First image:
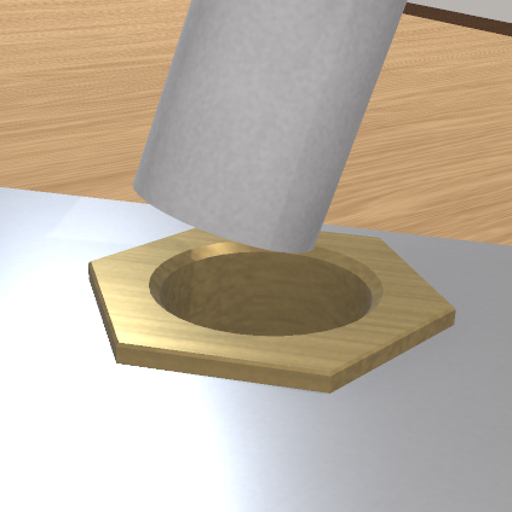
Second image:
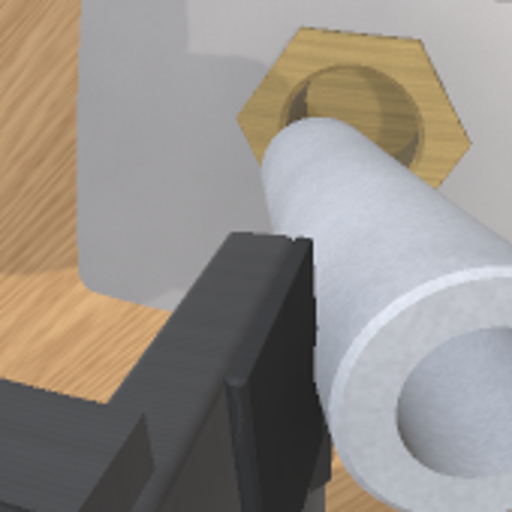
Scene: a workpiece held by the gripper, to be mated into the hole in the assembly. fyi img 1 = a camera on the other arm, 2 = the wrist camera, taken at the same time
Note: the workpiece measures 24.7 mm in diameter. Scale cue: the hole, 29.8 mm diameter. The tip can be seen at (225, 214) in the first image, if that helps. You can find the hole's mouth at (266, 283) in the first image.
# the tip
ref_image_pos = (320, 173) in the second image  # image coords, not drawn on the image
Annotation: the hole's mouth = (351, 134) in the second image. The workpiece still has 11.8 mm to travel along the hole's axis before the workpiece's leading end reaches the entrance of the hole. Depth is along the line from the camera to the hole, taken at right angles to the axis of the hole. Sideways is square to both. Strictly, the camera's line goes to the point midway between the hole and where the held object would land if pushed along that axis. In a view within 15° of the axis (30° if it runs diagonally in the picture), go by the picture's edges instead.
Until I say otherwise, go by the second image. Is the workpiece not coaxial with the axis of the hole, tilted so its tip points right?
no
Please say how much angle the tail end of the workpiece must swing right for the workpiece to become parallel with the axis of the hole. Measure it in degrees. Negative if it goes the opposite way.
-11
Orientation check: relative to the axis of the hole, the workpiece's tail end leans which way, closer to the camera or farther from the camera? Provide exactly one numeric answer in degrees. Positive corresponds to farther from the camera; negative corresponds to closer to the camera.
-16
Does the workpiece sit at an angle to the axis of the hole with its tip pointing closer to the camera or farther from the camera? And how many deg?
16 degrees farther
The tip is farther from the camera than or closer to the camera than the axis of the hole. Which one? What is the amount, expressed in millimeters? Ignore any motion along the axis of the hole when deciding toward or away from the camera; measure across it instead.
7.1 mm farther
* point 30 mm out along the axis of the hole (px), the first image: (273, 67)
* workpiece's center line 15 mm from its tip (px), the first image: (263, 104)
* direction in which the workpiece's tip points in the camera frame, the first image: [-0.35, 0.90, 0.26]
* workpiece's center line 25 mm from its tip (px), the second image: (336, 198)
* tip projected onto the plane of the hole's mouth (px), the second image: (329, 156)
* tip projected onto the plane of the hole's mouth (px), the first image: (224, 296)
